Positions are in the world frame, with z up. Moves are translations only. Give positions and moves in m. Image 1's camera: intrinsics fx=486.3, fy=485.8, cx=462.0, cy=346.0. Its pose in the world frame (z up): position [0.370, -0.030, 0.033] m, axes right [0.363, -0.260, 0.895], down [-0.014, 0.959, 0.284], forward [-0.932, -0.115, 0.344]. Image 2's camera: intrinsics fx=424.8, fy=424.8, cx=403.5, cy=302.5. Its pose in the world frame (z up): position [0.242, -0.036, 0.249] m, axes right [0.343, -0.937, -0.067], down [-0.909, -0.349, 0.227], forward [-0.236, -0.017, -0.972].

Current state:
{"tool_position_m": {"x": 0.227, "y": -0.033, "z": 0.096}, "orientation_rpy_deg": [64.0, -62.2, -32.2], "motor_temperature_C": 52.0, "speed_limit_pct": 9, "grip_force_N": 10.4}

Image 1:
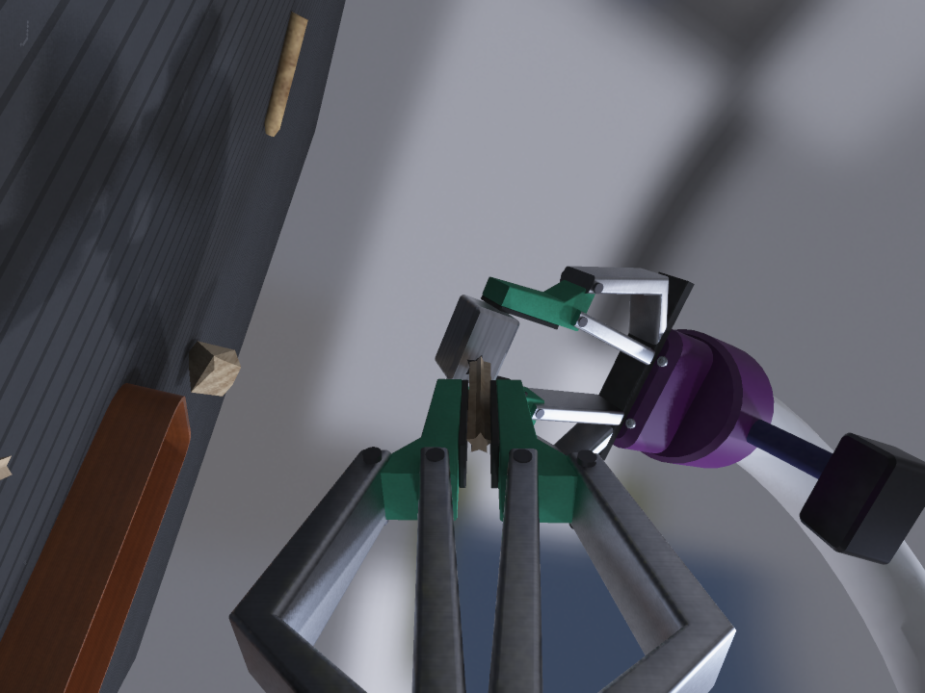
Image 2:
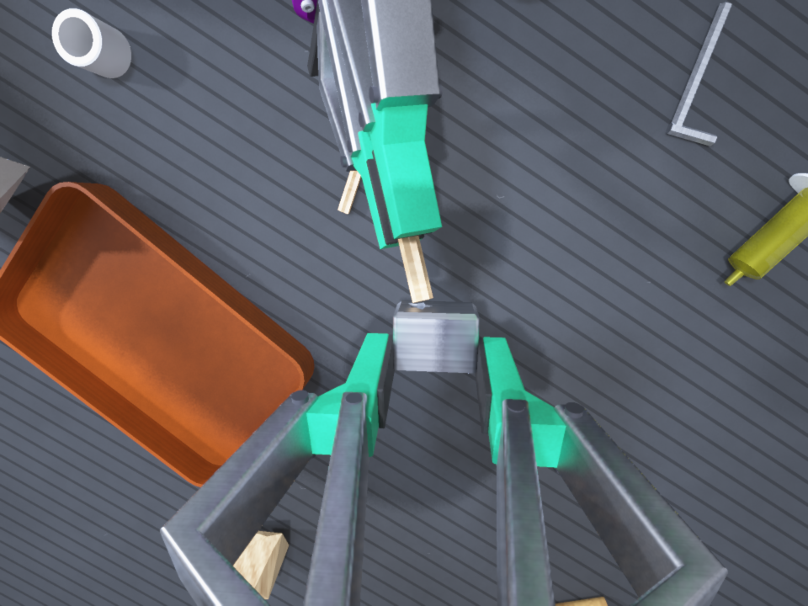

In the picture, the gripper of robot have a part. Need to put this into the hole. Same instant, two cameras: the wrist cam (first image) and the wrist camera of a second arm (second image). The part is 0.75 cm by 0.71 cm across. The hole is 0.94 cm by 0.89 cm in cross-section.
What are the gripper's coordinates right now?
{"x": 0.227, "y": -0.033, "z": 0.096}
